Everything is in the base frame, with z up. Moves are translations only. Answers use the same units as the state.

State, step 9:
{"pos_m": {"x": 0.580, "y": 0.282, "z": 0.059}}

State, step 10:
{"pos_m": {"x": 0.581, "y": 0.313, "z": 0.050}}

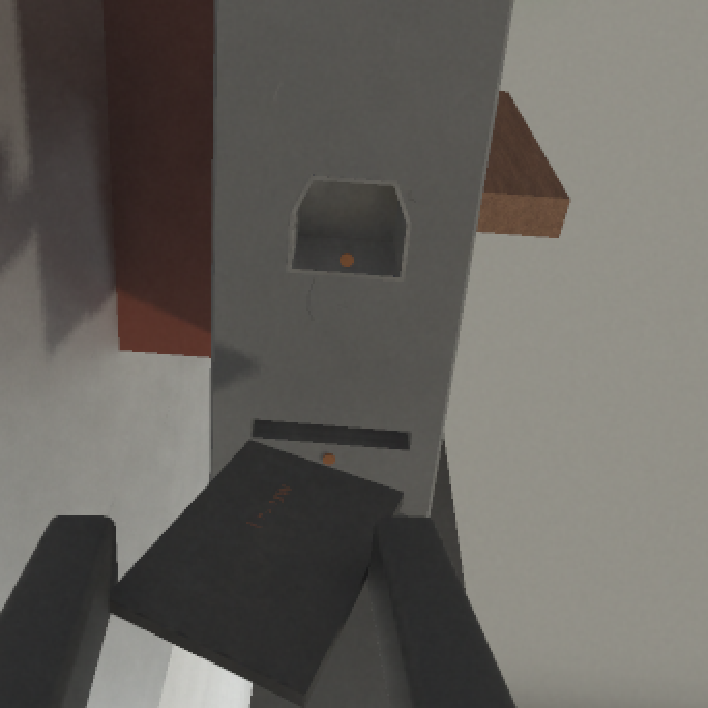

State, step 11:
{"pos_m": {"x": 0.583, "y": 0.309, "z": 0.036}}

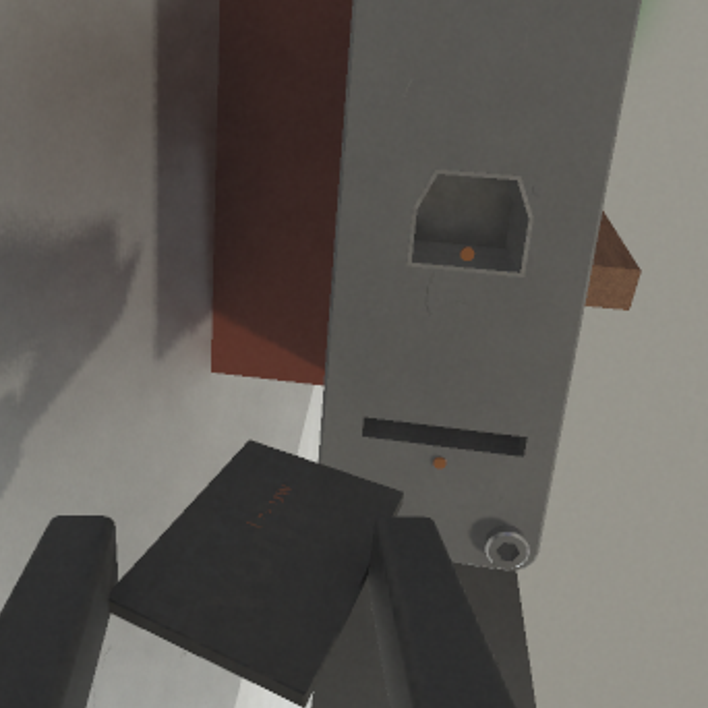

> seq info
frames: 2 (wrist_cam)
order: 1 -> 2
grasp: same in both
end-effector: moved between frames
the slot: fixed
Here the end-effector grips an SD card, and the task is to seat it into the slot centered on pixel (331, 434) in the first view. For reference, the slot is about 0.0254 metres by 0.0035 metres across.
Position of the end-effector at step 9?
{"x": 0.580, "y": 0.282, "z": 0.059}
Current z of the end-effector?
0.036 m
